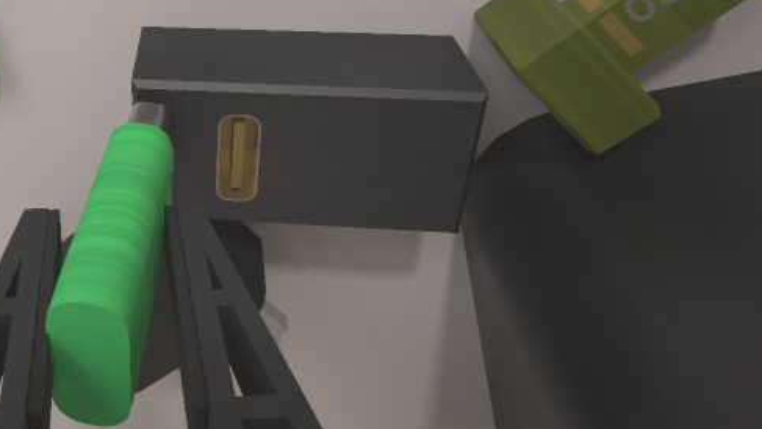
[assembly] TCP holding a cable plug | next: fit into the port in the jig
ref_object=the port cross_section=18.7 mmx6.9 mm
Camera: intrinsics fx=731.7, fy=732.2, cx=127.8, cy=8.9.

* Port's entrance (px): x=237, y=159
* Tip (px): x=150, y=145
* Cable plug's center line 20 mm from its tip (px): x=129, y=219
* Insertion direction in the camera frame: [0.11, -0.42, 0.90]
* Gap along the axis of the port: 3.8 mm
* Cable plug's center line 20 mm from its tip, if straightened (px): x=140, y=221
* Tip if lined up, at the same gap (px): x=238, y=171
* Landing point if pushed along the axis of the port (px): x=151, y=133
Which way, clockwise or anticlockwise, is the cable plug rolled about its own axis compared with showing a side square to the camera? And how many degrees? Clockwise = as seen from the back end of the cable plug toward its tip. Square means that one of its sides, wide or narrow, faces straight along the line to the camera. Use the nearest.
13° anticlockwise
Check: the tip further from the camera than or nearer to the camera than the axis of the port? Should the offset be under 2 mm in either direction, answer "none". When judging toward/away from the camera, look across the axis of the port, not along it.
Nearer
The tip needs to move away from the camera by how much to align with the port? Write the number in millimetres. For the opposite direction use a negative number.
4.7
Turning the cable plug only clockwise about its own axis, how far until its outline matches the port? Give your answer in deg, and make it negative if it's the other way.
0
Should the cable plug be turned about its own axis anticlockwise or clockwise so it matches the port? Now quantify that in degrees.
0°
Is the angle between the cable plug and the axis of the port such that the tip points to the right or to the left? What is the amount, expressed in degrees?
5° right
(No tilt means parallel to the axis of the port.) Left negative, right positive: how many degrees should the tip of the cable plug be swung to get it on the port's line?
-5°
